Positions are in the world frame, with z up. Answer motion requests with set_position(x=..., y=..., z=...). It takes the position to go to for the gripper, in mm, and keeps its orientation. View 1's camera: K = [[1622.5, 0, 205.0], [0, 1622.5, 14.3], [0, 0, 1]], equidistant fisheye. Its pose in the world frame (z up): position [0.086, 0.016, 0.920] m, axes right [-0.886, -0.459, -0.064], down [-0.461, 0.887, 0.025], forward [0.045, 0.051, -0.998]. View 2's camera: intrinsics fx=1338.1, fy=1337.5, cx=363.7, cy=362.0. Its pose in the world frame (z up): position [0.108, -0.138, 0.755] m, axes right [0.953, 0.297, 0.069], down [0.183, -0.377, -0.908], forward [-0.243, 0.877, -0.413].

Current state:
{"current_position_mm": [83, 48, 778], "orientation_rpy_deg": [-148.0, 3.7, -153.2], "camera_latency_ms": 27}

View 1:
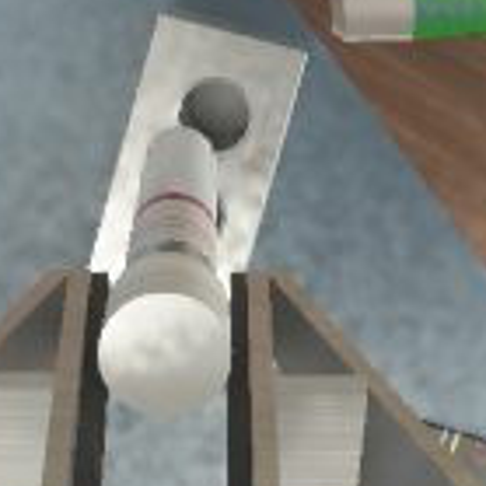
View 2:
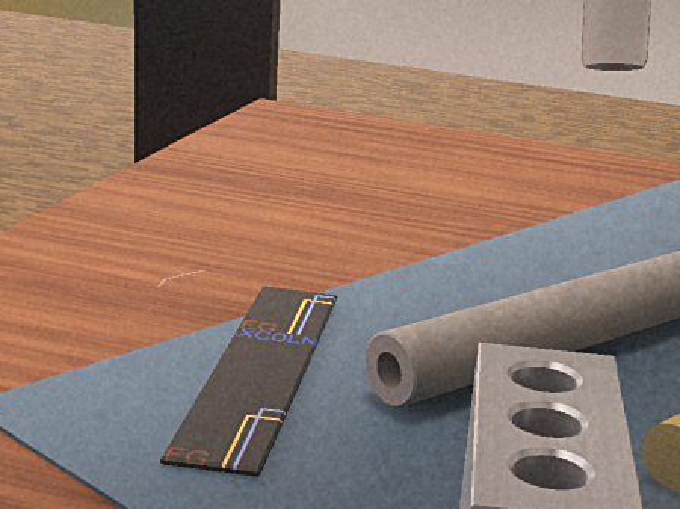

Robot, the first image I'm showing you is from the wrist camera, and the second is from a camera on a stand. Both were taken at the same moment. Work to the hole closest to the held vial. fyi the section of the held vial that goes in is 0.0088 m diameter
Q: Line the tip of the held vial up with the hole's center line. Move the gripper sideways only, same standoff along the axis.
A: set_position(x=82, y=48, z=778)

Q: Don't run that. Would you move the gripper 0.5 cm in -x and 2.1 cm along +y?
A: set_position(x=78, y=69, z=778)
